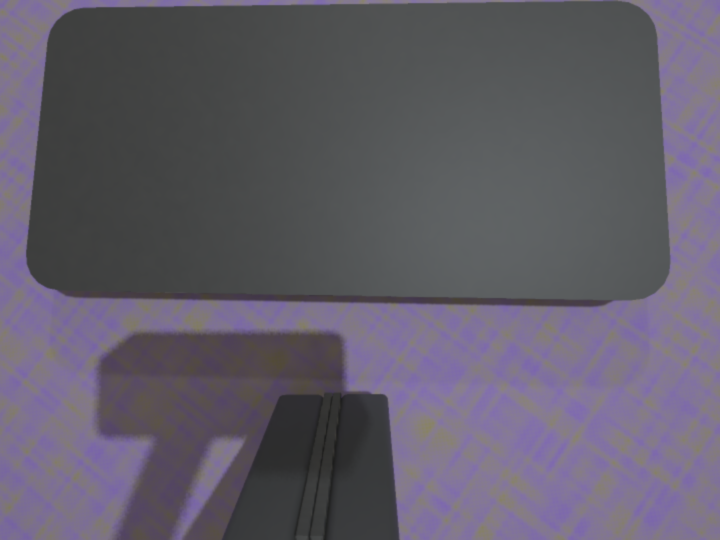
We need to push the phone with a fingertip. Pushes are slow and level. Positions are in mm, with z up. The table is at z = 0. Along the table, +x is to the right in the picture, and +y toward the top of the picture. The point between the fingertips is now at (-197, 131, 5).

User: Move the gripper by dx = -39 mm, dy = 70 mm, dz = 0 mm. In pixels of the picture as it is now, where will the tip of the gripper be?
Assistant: (194, 162)

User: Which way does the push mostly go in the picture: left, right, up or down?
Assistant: up

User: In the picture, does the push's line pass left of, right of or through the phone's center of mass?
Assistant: Left of it

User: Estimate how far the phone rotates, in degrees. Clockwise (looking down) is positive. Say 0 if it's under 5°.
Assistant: 29
